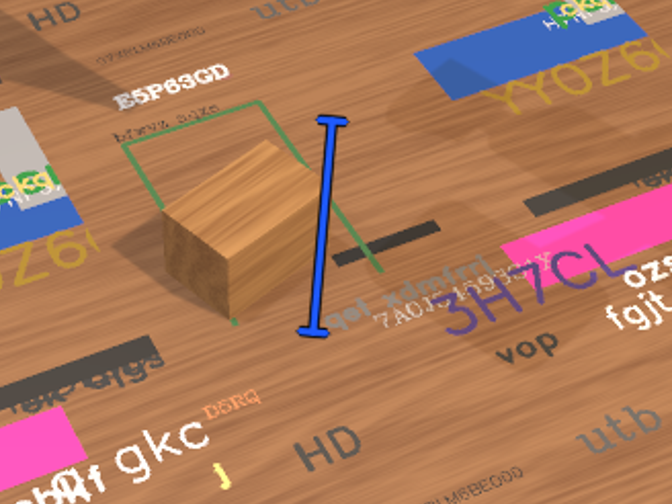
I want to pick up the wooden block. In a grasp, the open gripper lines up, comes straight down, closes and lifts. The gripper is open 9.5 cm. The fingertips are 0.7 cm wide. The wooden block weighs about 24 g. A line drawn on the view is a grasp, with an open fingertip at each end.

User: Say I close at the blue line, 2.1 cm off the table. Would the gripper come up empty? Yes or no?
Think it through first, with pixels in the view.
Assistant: Open fingertips: (313, 332) and (332, 120)
Way in: clear.
The fingers overlap it by 0.8 cm from their tips.
They only catch its edge, so the first finger pushes it aside.
Answer: Yes
